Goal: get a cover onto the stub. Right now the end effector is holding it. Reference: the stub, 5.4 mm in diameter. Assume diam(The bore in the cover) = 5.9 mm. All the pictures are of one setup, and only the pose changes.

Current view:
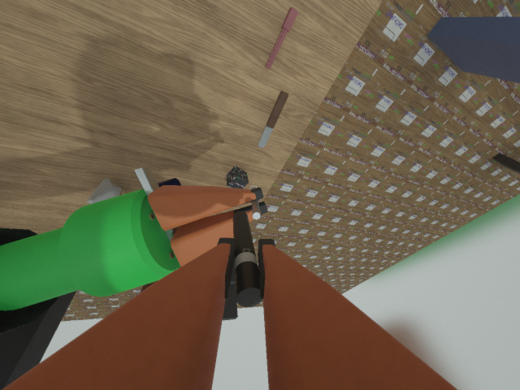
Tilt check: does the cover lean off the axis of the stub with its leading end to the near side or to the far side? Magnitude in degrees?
near side, 5.6°
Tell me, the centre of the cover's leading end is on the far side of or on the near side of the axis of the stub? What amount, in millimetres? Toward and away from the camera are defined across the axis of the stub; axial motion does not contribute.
near side, 1 mm
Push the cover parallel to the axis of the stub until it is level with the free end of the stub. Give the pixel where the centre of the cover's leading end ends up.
(240, 215)

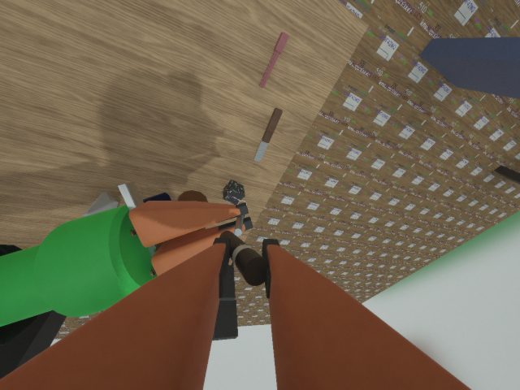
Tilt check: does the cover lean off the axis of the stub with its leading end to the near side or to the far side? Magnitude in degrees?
far side, 18.4°
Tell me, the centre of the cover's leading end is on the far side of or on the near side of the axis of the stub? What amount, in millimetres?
far side, 4 mm
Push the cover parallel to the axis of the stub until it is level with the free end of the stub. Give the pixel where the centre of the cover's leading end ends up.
(227, 236)
